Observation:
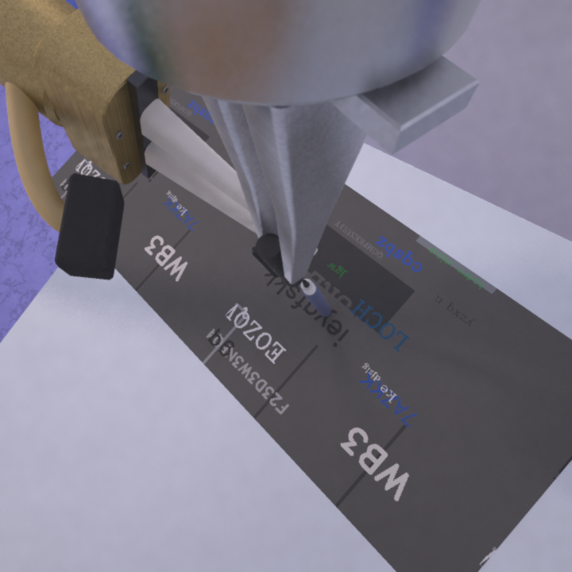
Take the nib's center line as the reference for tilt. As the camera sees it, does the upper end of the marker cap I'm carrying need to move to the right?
Yes
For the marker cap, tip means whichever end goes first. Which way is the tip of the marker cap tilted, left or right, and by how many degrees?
Right, 2 degrees
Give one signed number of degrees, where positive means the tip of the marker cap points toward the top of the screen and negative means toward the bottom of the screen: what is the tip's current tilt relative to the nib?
-3
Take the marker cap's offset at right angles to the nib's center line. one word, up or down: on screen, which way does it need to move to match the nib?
up
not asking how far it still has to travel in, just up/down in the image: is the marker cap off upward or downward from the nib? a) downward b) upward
a
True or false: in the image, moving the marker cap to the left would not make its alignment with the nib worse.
False
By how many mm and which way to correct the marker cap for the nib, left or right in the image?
3 mm right
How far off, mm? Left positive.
3 mm
